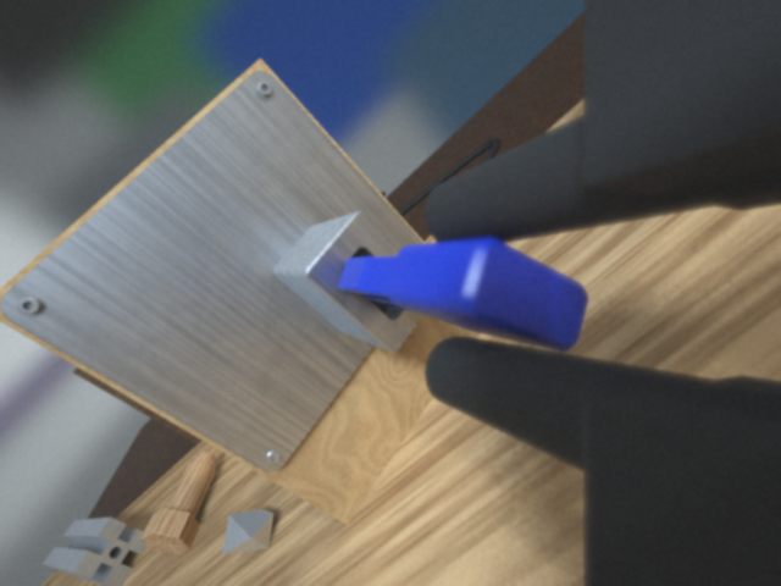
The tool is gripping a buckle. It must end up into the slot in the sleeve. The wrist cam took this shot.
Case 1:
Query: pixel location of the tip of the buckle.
(372, 284)
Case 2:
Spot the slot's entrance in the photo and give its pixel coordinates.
(378, 284)
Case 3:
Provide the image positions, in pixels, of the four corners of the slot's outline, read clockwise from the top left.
(362, 243), (414, 296), (394, 323), (338, 271)
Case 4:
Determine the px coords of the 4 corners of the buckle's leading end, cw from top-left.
(347, 258), (404, 280), (396, 308), (337, 288)
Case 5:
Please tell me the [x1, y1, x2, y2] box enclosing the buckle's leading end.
[337, 258, 404, 308]
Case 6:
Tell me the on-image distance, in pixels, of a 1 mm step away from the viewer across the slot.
3.5
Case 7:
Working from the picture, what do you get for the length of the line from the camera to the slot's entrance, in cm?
10.1 cm
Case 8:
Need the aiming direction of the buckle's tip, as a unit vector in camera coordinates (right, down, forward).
[-0.47, -0.06, 0.88]
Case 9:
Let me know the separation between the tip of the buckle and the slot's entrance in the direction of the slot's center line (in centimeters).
0.1 cm
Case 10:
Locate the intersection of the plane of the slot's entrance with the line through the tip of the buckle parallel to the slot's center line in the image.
(370, 284)
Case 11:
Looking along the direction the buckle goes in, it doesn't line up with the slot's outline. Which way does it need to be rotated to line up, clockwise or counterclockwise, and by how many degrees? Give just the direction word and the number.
clockwise 23
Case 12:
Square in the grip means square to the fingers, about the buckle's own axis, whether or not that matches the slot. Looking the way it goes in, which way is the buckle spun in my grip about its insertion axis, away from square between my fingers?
Clockwise
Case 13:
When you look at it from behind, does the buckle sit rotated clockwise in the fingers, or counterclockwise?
clockwise
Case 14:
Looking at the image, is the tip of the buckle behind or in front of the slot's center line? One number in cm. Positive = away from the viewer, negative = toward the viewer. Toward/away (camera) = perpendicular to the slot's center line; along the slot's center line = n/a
-0.2
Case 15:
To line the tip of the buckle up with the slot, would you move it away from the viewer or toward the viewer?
Away
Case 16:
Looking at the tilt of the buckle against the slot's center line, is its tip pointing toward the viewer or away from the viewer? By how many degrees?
0 degrees
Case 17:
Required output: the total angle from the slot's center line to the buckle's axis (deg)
0 degrees
